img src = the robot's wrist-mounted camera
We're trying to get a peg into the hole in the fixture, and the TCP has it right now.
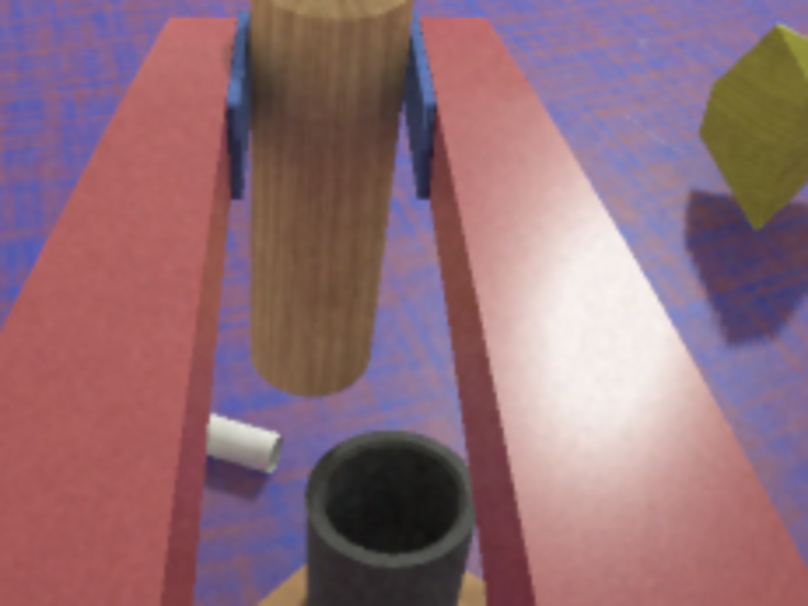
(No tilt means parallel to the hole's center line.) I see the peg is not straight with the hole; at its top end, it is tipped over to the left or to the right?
It is tipped to the right.

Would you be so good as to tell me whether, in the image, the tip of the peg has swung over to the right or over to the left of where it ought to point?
It has swung 3° over to the left.

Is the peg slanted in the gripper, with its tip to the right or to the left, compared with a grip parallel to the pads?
Left

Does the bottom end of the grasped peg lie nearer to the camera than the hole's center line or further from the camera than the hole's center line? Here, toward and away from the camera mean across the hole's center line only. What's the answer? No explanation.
Further

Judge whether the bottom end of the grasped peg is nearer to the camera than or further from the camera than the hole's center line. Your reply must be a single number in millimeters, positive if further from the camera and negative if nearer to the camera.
+20.6

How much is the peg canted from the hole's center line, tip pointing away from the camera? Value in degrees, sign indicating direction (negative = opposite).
+5

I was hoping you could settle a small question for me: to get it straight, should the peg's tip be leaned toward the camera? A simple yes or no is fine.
Yes
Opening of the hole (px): (392, 495)
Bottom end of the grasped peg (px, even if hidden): (309, 357)
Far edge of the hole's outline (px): (392, 443)
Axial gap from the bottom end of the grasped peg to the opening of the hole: 3.5 mm
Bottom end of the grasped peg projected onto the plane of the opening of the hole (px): (309, 374)
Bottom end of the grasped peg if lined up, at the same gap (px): (394, 479)
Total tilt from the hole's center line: 6°
